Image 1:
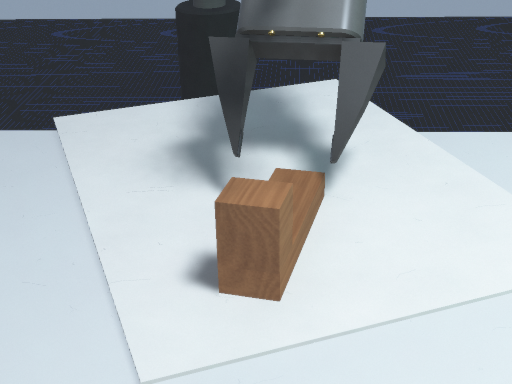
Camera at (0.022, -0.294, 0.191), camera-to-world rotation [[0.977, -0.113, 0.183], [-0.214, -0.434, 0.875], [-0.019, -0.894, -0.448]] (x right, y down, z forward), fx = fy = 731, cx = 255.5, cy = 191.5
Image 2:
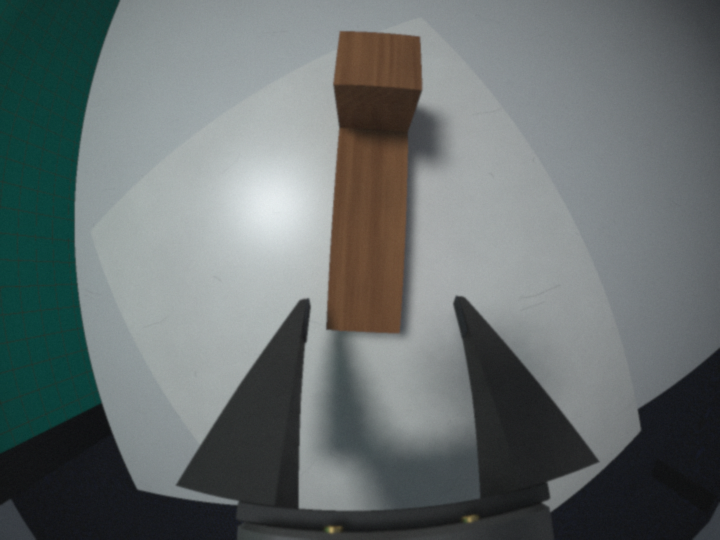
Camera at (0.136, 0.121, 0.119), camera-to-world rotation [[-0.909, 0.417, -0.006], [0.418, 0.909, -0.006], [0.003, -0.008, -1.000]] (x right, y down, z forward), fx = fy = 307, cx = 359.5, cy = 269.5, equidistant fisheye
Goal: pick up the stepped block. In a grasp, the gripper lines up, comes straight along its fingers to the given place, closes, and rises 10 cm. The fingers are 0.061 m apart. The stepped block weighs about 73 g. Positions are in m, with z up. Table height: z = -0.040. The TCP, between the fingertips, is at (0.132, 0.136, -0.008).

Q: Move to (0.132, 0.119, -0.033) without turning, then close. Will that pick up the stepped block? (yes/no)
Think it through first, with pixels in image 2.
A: Open fingertips: (303, 267) and (425, 265)
Their height above the table: 0.007 m
Way in: clear.
The fingers overlap it by 0.018 m from their tips.
Width at the pads: 0.035 m
Once gripped, the pads press on it about 5° from head-on.
Weight: about 73 g
Center of mass: (372, 159)
The pads can hold that.
Answer: yes

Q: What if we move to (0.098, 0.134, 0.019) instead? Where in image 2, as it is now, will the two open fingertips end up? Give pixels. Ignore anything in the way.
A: (387, 263) and (546, 262)

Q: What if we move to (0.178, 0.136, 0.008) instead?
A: (204, 350) and (355, 356)

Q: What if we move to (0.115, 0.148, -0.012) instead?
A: (357, 310) and (490, 306)
